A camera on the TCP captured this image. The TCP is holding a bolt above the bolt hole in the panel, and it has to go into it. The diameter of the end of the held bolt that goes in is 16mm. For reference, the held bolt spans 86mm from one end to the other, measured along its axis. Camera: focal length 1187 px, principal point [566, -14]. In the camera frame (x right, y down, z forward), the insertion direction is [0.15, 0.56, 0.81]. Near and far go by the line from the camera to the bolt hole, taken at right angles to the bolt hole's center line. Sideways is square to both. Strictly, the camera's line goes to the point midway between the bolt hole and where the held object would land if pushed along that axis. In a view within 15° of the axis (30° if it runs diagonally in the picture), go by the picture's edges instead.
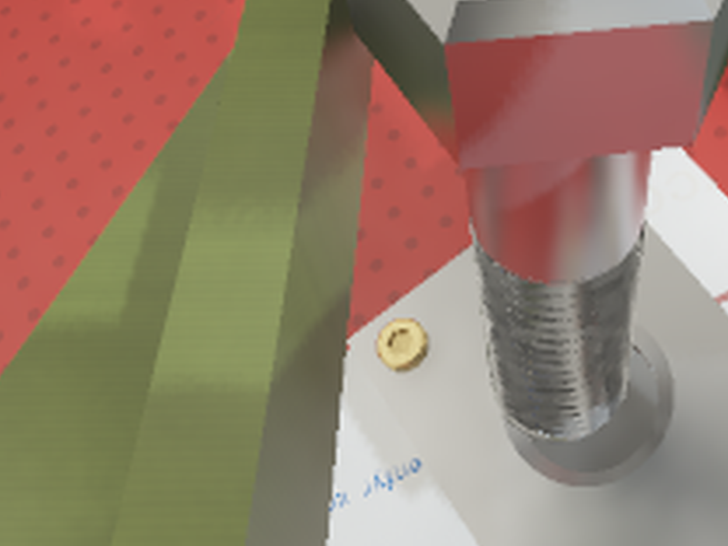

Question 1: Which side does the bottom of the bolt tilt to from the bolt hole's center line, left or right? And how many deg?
left, 10 degrees
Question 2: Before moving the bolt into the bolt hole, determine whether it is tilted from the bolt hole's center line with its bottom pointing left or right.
left
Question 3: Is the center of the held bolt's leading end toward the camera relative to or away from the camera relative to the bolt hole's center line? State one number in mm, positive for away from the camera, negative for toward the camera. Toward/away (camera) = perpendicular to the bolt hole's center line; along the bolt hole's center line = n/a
1.1
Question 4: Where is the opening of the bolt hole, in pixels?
[586, 394]
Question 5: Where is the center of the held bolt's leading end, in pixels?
[558, 374]
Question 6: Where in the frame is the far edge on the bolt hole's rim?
[555, 333]
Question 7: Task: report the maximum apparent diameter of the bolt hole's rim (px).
145 px
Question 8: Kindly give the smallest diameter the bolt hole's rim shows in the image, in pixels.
138 px
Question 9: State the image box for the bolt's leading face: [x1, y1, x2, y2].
[496, 314, 621, 439]
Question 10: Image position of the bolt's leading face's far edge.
[531, 321]
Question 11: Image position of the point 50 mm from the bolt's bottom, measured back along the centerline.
[557, 153]
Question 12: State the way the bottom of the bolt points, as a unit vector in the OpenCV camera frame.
[0.00, 0.62, 0.79]
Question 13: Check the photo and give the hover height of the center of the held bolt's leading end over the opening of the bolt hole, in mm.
7.8 mm
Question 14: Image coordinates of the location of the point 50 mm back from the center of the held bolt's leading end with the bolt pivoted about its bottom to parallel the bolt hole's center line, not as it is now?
[461, 193]
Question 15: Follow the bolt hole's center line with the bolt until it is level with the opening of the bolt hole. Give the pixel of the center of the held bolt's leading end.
[569, 393]
